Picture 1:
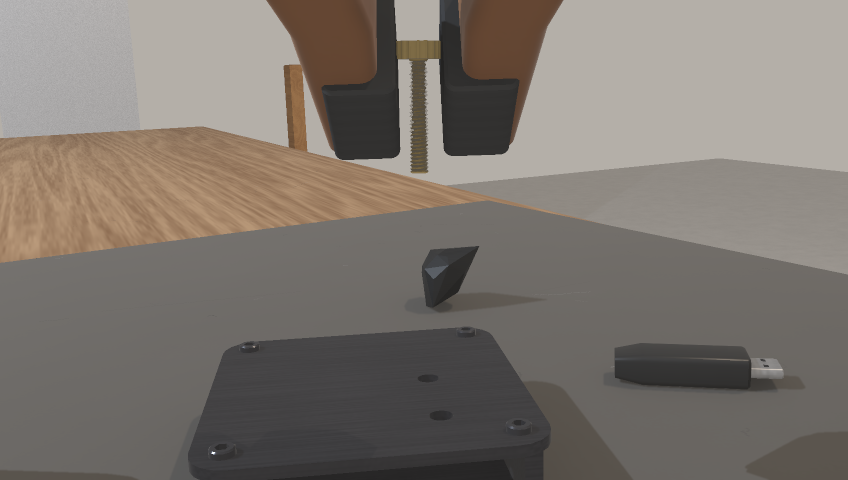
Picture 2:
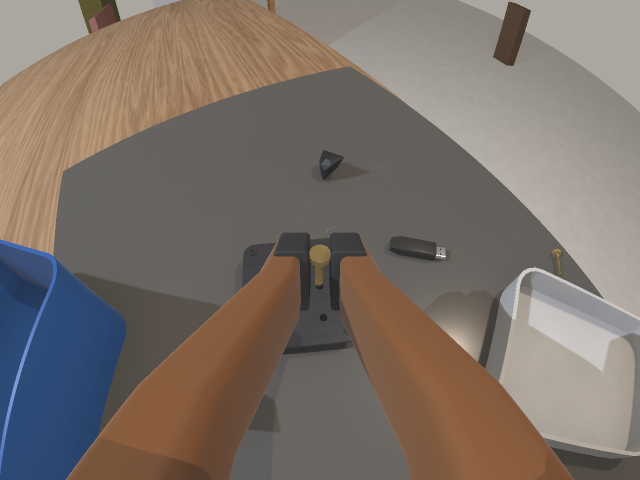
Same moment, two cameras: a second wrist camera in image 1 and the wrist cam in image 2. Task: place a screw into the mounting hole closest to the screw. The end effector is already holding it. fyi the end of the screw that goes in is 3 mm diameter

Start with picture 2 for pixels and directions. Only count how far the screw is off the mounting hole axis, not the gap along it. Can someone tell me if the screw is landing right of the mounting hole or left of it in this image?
It's landing left of it.
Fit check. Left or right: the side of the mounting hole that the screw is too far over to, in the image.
Left
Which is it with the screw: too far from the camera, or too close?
Too close to the camera, 1.4 mm.
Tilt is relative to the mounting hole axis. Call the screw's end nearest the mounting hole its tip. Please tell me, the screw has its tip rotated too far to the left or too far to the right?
Too far to the left.
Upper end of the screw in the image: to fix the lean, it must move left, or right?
left
